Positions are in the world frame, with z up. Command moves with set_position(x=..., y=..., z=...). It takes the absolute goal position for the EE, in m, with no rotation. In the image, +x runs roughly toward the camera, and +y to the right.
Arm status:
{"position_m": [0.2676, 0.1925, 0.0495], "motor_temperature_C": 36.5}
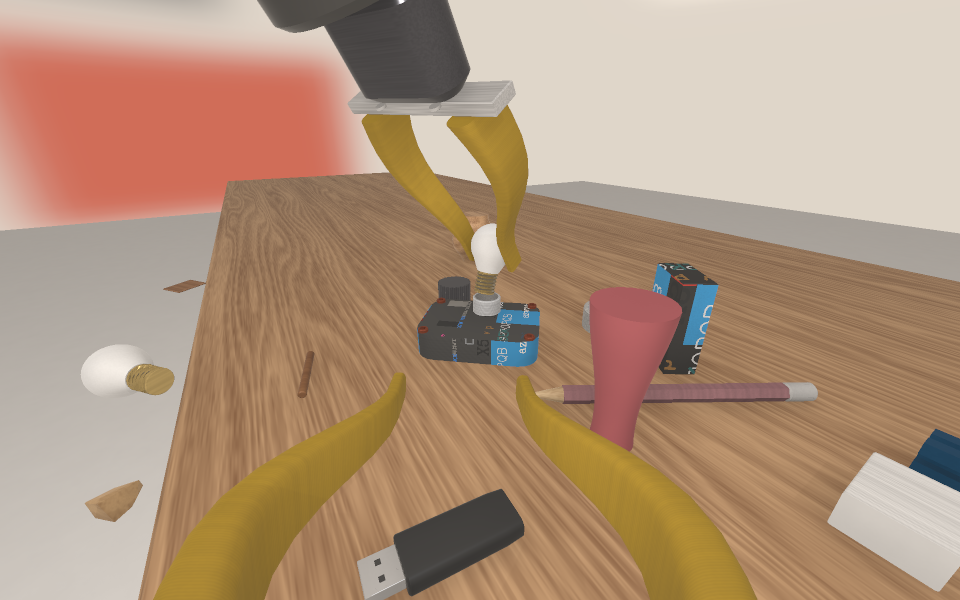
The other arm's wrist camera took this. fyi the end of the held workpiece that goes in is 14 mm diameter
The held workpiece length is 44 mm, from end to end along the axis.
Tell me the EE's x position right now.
0.2676 m
